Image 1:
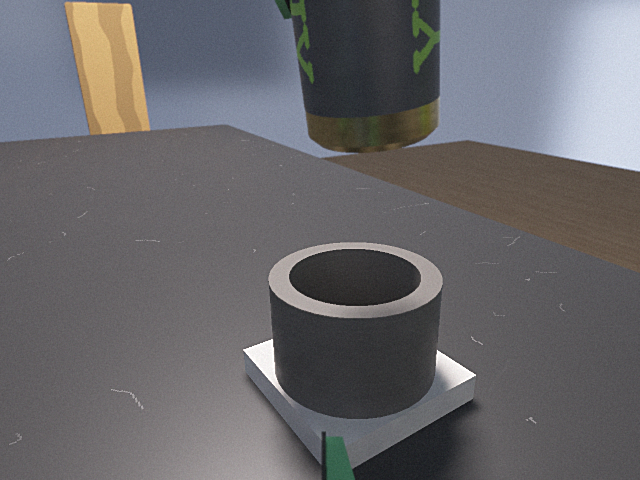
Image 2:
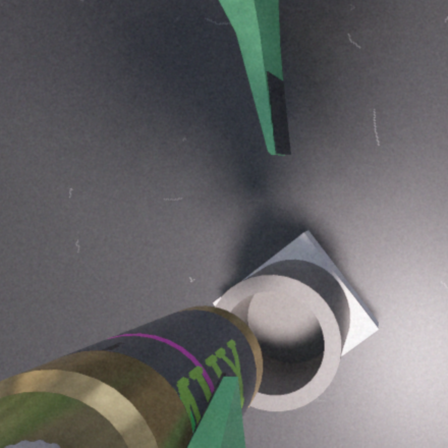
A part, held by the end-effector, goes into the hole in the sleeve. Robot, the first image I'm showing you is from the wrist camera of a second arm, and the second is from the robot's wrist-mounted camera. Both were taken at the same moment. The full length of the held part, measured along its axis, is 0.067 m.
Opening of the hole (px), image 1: [354, 273]
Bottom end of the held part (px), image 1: [373, 134]
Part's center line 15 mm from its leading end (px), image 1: [368, 69]
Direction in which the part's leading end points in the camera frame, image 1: [0.12, 0.87, 0.48]
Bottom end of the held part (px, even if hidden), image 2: [204, 365]
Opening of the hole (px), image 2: [272, 343]
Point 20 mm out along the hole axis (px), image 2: [253, 368]
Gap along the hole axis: 43 mm
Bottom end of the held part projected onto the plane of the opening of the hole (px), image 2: [260, 313]
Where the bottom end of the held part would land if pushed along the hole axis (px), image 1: [370, 291]
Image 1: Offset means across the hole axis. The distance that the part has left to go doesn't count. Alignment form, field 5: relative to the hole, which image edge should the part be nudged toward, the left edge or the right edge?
Left edge
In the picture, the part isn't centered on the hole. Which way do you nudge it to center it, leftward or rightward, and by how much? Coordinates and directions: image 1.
Leftward, 5 mm
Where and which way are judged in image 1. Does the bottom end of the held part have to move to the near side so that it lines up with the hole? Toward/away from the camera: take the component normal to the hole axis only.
No
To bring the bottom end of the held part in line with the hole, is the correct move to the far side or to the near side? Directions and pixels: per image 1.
Far side
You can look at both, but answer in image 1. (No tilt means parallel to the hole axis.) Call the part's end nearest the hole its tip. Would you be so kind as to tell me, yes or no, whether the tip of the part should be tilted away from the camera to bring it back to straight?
No
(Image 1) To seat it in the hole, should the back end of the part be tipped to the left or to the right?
right
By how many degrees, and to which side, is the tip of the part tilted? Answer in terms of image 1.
5° to the right
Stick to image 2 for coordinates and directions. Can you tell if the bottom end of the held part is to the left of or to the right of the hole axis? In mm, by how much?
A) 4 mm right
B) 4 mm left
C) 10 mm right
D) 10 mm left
B
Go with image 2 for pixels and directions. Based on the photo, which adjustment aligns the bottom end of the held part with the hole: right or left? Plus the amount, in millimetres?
4 mm right
